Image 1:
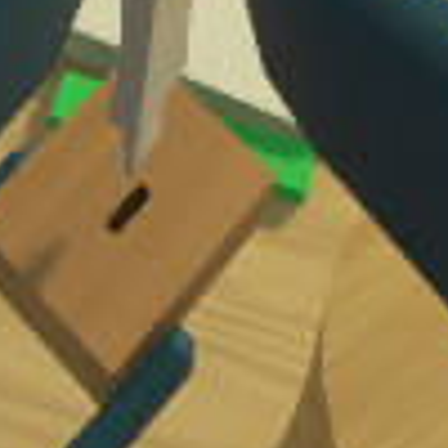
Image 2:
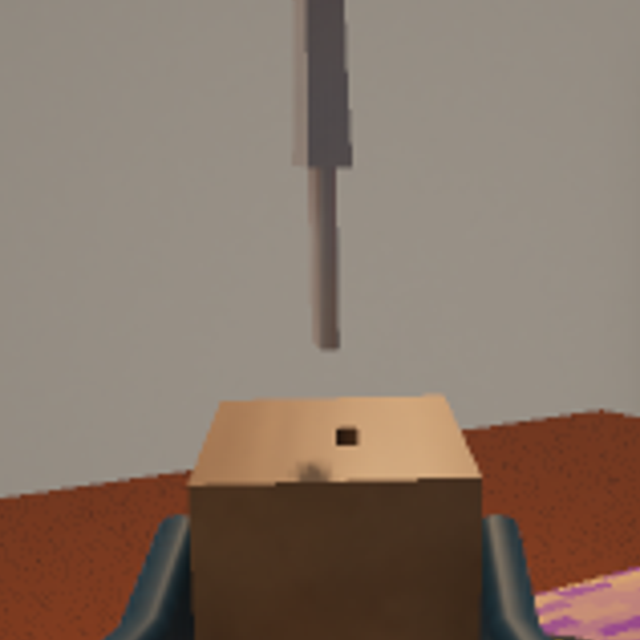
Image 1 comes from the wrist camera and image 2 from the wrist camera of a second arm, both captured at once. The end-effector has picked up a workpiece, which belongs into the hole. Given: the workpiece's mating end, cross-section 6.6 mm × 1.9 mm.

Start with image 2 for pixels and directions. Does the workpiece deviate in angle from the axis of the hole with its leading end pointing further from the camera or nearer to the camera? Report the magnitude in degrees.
0.0°

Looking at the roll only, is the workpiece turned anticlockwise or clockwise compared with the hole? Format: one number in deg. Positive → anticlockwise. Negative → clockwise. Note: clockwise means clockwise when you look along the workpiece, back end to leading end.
9.3

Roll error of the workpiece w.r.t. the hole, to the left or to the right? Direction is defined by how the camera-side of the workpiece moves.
Right

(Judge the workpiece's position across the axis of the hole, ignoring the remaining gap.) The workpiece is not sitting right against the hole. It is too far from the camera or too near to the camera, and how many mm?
Too far from the camera, by 3.1 mm.

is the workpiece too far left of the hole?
yes

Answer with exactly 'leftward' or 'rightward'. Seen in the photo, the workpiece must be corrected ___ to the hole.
rightward

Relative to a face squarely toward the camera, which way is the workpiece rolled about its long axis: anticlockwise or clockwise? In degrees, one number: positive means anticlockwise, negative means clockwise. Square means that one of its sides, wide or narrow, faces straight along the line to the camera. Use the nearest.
9.1
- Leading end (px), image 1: x=139, y=151
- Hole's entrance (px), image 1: x=128, y=208
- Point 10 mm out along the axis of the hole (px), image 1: x=132, y=177
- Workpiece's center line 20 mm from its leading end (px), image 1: x=149, y=78
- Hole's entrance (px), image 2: x=347, y=436
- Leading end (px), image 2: x=325, y=345
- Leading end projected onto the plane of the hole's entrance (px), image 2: x=327, y=428
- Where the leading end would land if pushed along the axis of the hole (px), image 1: x=135, y=177
